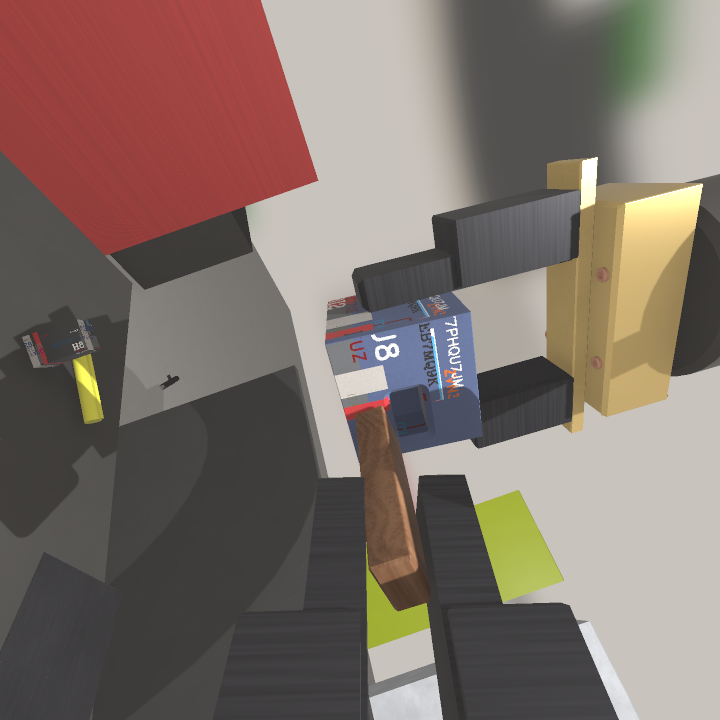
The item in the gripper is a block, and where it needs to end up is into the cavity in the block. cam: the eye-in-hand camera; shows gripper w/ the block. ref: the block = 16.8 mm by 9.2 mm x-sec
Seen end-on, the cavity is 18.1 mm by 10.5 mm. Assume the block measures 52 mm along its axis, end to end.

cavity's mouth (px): (410, 416)
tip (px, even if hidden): (377, 428)
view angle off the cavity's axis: 35.4°
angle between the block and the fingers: 5.2°
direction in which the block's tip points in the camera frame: [-0.08, -0.48, 0.87]
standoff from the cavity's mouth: 0.8 mm
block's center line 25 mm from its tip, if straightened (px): (386, 483)
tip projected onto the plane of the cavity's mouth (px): (377, 426)
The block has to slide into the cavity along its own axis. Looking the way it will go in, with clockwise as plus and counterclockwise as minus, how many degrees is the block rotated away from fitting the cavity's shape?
-9.6°
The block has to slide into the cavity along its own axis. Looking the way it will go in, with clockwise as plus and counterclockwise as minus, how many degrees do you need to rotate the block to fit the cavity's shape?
+9.6°
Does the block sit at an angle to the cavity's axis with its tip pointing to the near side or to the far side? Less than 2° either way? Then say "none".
near side
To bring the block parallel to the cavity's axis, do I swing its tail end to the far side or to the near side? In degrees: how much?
near side, 2.4°
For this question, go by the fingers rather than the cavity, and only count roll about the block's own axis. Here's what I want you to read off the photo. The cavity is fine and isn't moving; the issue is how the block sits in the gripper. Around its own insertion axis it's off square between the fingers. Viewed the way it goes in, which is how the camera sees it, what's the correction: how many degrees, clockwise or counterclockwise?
20.5 degrees clockwise
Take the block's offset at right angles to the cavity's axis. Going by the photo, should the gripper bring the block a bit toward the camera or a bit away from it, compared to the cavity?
A bit toward the camera, 1.2 mm.
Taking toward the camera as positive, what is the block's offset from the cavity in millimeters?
-1.2 mm
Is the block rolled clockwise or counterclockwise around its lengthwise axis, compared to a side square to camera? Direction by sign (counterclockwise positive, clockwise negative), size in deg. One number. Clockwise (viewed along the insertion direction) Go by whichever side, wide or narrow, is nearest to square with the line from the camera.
13.4
